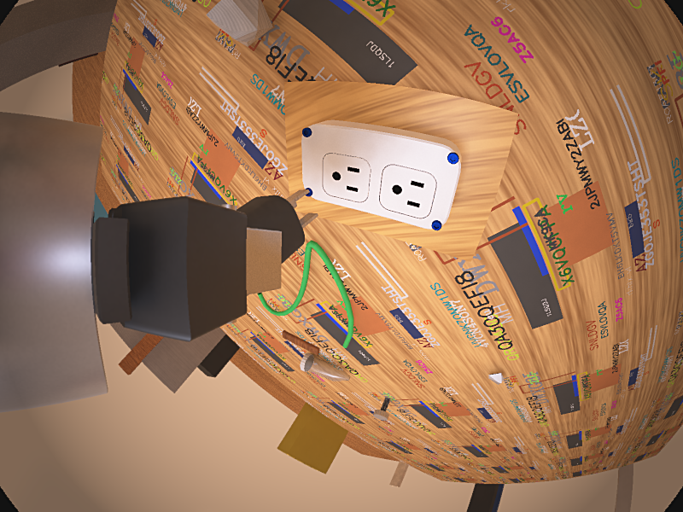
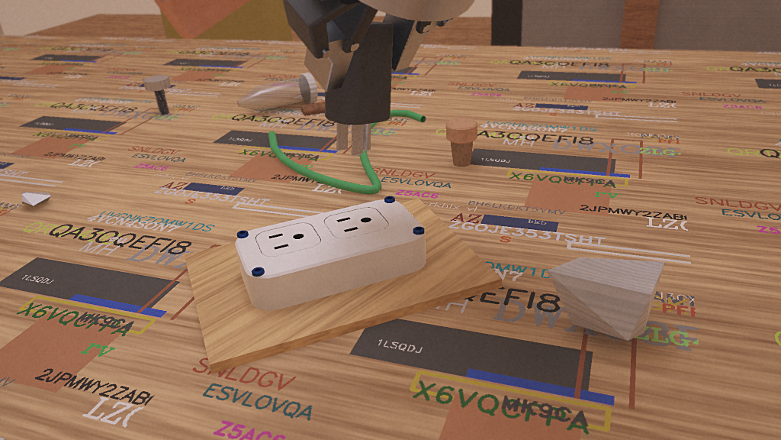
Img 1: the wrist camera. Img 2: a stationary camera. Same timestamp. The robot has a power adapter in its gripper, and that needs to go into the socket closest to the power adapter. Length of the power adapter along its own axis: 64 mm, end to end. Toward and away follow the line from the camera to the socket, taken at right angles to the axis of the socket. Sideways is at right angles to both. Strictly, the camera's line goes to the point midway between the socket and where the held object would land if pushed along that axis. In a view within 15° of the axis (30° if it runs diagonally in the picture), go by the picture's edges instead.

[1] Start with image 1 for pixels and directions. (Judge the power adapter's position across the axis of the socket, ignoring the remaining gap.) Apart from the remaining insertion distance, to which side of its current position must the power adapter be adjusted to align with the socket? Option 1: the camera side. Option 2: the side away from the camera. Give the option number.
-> 1

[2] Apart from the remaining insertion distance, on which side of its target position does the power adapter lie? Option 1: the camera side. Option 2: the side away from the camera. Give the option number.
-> 2

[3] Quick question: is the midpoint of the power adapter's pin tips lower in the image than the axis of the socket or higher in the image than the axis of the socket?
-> Higher

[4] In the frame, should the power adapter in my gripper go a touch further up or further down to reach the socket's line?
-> down

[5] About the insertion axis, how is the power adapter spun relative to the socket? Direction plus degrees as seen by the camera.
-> CCW 19°

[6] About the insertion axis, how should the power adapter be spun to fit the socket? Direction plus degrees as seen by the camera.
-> CW 19°

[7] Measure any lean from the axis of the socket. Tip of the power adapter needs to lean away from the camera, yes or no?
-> Yes

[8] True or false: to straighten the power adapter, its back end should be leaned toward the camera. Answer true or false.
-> true
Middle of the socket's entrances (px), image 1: (345, 177)
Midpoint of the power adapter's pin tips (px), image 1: (302, 202)
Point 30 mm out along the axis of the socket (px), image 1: (321, 196)
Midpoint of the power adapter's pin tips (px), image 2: (357, 151)
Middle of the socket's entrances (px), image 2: (356, 222)
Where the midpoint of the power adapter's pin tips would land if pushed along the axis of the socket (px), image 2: (363, 221)
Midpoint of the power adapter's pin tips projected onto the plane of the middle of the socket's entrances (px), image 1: (338, 175)
